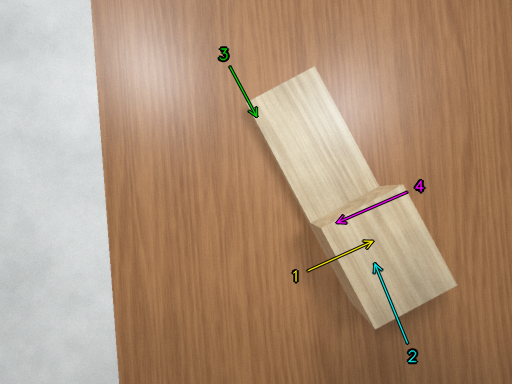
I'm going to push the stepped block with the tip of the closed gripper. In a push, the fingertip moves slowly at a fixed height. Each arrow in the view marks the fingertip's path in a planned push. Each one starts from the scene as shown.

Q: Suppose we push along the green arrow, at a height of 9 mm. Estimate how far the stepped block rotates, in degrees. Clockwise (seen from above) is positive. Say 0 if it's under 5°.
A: 0

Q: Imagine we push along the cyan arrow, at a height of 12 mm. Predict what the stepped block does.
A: It slides along with almost no turn.
